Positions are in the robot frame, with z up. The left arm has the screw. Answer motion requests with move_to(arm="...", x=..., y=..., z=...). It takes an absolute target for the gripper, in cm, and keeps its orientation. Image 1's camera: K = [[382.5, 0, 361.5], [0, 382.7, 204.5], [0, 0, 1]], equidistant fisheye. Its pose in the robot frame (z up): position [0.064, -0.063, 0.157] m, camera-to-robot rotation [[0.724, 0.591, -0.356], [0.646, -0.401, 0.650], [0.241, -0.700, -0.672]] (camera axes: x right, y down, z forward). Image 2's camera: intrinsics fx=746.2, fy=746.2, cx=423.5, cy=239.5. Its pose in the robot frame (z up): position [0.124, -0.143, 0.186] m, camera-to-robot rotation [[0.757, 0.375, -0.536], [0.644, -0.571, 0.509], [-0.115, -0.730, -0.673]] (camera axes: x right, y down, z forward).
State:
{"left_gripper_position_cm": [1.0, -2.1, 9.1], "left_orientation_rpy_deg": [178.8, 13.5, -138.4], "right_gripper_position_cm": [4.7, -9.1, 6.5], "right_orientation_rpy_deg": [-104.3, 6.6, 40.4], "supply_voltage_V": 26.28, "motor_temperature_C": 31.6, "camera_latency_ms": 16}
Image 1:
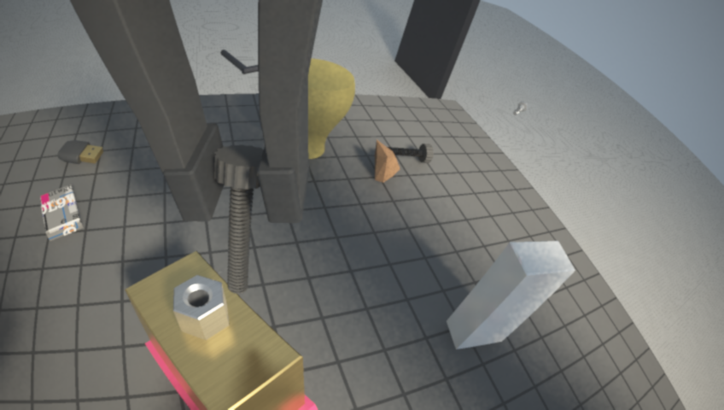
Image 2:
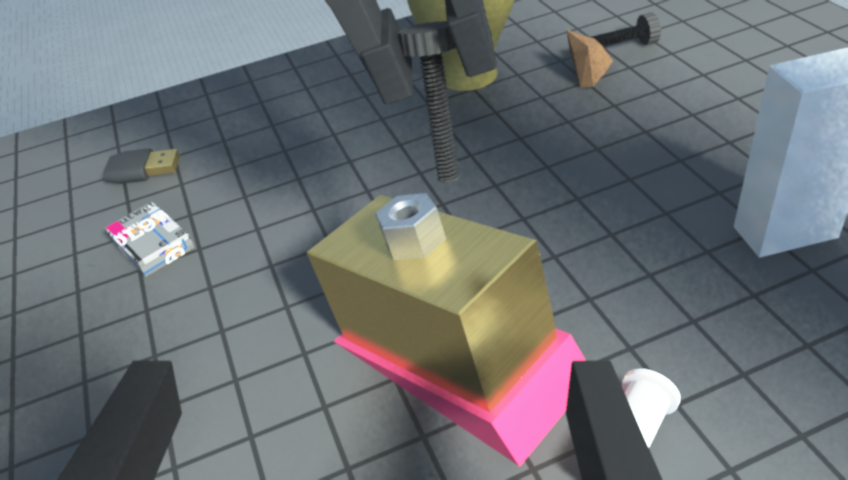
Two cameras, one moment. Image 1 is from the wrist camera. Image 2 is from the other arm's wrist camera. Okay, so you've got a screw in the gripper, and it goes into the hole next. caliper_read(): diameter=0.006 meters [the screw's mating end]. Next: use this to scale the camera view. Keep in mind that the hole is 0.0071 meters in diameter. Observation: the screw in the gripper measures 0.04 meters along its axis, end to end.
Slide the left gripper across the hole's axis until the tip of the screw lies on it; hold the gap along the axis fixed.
move_to(arm="left", x=-0.1, y=-3.0, z=8.9)
